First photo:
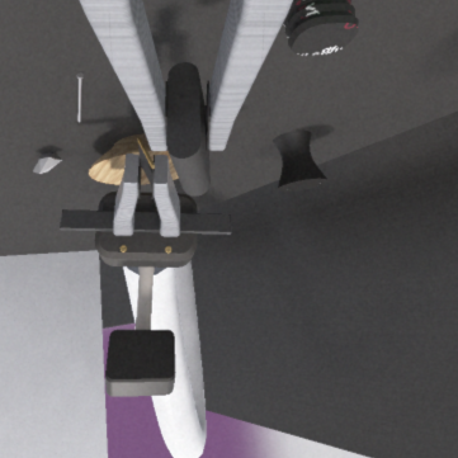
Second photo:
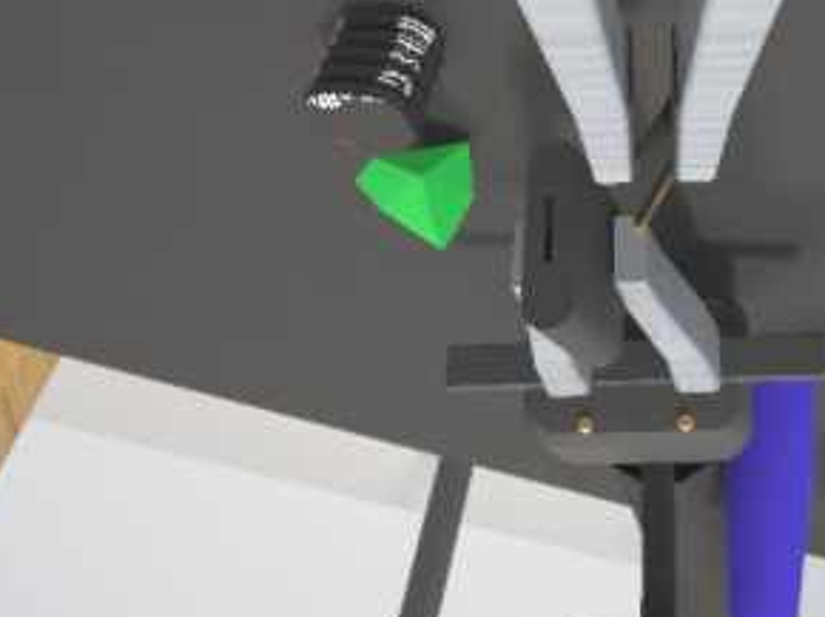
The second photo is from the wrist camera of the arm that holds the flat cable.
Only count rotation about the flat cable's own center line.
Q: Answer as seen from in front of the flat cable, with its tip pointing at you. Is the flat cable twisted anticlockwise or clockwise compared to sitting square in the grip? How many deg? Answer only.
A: 28 degrees anticlockwise

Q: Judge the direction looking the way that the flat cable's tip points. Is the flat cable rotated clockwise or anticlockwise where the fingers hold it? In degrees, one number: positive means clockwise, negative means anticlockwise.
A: 28

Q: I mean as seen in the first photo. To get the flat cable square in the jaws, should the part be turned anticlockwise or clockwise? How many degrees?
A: 28 degrees clockwise

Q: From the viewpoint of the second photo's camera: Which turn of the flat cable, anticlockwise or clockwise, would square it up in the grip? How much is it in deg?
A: 28 degrees anticlockwise
